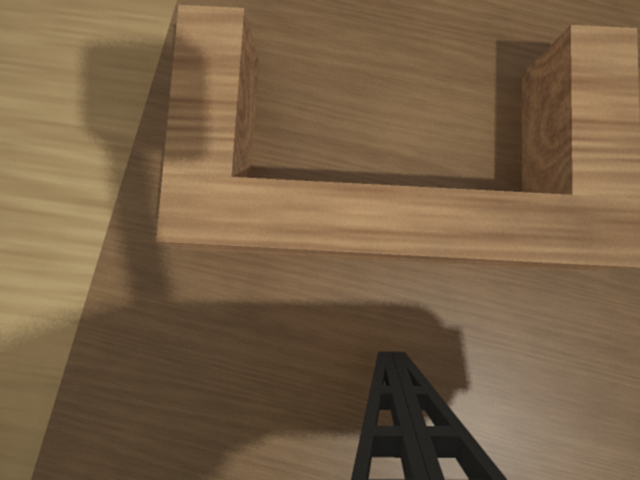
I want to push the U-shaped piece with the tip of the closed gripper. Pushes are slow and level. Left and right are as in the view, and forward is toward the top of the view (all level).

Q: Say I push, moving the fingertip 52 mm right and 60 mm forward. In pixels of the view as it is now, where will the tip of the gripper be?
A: (526, 194)

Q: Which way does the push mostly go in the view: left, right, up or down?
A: up

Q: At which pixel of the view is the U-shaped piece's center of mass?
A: (393, 179)

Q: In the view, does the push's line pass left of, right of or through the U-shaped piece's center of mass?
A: Right of it

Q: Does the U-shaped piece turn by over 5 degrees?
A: Yes

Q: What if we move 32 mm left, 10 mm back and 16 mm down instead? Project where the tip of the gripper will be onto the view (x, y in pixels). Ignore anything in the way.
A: (304, 374)

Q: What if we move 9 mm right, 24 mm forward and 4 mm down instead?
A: (412, 290)
